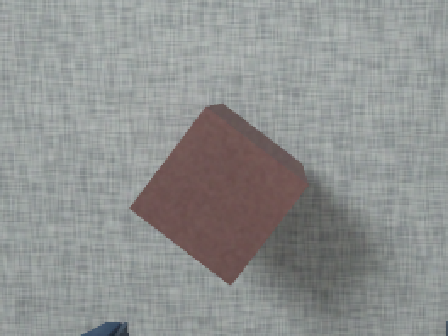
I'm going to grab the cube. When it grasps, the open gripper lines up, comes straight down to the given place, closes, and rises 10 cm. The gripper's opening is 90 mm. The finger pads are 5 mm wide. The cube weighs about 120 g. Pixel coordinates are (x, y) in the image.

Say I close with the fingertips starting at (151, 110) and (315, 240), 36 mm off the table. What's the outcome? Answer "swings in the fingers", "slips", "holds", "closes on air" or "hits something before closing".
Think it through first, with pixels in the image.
Way in: clear.
The fingers overlap it by 15 mm from their tips.
Width at the pads: 50 mm
Once gripped, the pads press on it head-on.
Weight: about 120 g
Center of mass: (226, 183), 7 mm horizontally from the middle of where it's gripped
The pads can hold that.
Answer: holds
